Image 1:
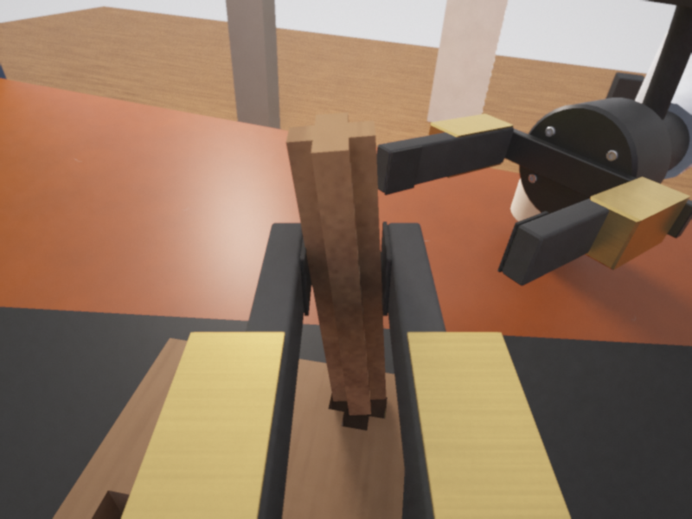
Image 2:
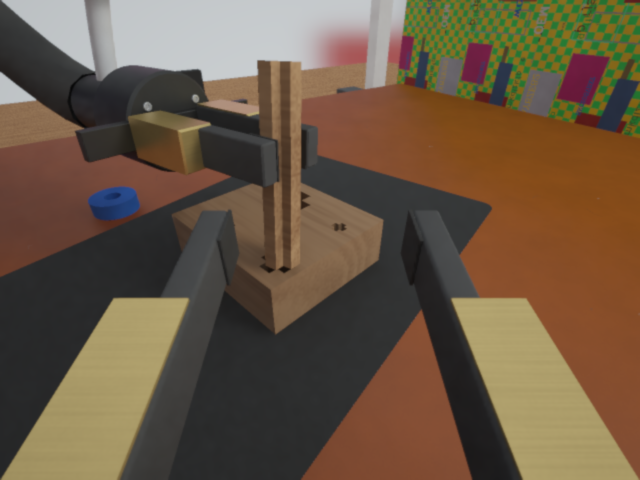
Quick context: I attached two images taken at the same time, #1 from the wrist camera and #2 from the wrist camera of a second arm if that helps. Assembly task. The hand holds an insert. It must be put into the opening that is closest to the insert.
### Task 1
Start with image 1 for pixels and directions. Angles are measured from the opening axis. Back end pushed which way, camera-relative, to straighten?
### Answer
Away from the camera.

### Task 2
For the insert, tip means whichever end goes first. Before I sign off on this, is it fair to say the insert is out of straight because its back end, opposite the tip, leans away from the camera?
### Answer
No

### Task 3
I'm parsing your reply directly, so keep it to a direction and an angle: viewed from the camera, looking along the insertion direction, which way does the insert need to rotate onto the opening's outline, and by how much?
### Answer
clockwise 9°

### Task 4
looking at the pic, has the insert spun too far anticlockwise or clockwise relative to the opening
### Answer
anticlockwise

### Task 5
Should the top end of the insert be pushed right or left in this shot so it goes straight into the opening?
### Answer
Right.

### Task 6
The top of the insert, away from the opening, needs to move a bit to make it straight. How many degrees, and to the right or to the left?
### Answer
7° to the right

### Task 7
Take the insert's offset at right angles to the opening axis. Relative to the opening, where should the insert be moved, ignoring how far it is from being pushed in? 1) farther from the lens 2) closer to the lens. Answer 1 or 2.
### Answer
2

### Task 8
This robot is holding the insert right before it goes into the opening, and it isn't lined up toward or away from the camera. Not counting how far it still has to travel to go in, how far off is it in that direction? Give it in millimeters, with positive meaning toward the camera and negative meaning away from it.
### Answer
-3.8 mm
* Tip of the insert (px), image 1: [359, 390]
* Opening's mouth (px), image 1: [358, 403]
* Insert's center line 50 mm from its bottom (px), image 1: [349, 302]
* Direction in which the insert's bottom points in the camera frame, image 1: [0.08, 0.76, 0.65]
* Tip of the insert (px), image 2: [282, 260]
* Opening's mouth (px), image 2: [278, 261]
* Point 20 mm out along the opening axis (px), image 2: [276, 234]
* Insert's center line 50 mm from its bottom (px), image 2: [281, 180]
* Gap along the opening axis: 2.6 mm
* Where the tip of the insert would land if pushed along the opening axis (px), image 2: [282, 264]
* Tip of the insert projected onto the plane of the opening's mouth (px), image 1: [359, 394]

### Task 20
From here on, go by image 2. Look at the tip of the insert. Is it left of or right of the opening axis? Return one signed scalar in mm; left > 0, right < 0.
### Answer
-2.5

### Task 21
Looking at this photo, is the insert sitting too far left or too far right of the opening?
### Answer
It's sitting too far right.

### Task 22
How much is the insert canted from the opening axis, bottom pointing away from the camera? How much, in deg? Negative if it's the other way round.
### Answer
-8

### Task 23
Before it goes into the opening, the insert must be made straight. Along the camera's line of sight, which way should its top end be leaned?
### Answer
Toward the camera
